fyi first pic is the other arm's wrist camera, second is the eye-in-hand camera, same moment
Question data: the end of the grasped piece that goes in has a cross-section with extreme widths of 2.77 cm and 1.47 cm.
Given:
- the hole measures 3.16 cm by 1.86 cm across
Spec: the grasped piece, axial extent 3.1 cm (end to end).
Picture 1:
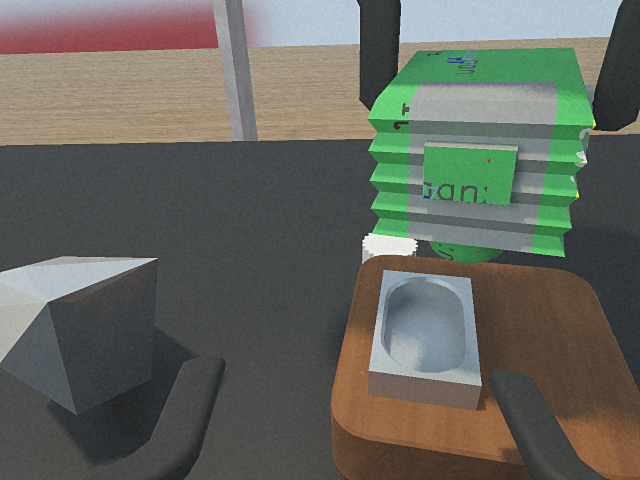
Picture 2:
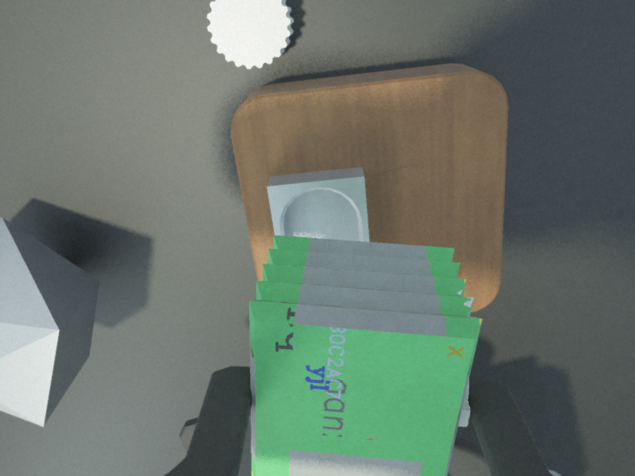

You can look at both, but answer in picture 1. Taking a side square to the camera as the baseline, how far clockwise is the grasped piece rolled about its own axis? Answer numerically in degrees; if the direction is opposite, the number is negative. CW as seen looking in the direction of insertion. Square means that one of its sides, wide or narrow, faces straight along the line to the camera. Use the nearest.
3
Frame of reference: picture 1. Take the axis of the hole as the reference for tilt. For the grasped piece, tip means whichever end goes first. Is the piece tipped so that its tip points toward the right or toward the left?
Its tip points toward the right.
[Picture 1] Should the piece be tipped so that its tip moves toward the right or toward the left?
Its tip should move toward the left.
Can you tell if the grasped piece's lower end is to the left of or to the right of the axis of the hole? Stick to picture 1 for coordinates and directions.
Right
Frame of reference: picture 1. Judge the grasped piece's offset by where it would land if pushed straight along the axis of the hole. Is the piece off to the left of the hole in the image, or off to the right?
It's off to the right.
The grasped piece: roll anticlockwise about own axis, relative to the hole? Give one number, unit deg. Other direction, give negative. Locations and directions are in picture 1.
-9
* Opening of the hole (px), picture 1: (425,319)
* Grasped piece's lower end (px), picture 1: (469,225)
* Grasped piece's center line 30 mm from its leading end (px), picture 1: (483,77)
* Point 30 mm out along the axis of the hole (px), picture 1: (438,211)
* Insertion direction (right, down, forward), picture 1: [0.04, 0.83, 0.55]
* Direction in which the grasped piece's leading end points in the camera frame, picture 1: [0.10, 0.83, 0.54]
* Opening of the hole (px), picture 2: (323,250)
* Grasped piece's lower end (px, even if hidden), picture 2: (355,305)
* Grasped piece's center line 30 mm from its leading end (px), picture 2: (354,416)
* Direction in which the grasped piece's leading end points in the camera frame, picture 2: [0.07, -0.43, 0.90]
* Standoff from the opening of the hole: 27.1 mm
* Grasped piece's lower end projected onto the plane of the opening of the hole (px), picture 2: (349,247)
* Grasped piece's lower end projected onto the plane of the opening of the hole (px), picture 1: (453,322)
